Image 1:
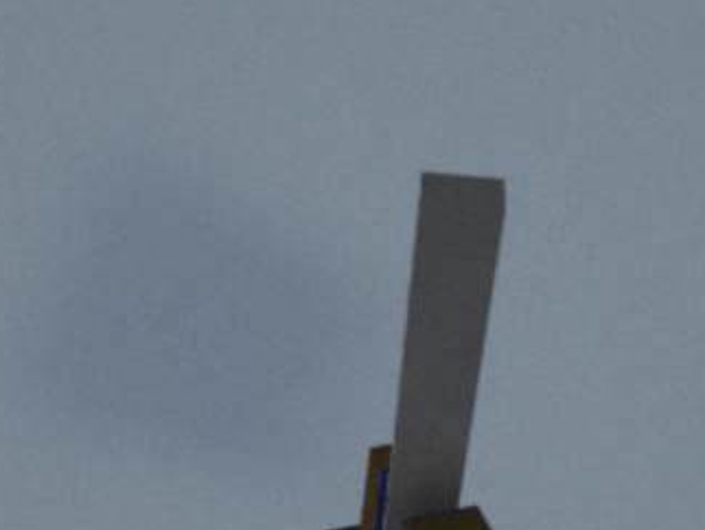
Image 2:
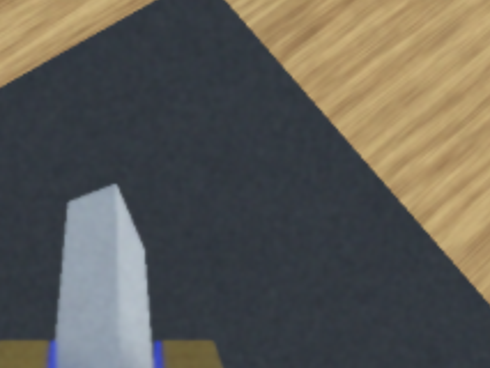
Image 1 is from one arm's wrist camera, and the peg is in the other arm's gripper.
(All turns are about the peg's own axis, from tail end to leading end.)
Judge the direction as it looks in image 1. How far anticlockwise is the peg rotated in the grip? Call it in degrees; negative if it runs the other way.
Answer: -22
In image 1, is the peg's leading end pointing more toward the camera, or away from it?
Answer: Toward
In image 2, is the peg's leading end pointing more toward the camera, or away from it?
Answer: Away
